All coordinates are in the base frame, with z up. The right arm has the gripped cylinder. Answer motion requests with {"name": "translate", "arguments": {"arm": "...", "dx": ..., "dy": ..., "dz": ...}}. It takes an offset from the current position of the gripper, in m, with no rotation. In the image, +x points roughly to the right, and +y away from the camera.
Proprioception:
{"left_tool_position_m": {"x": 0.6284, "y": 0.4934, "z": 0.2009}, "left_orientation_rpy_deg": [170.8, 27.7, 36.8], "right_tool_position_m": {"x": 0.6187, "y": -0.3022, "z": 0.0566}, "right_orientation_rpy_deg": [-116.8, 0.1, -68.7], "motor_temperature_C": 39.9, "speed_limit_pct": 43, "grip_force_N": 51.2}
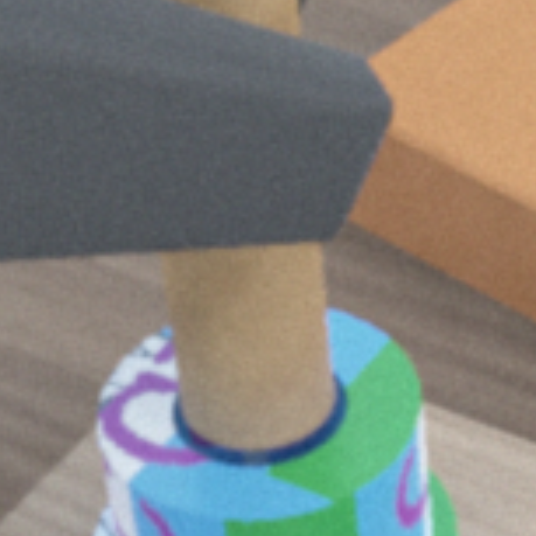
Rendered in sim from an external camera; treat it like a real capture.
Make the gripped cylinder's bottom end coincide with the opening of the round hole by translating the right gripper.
{"name": "translate", "arguments": {"arm": "right", "dx": 0.0000, "dy": 0.0000, "dz": -0.0002}}

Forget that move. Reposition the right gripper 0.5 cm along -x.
{"name": "translate", "arguments": {"arm": "right", "dx": -0.0050, "dy": 0.0000, "dz": 0.0000}}
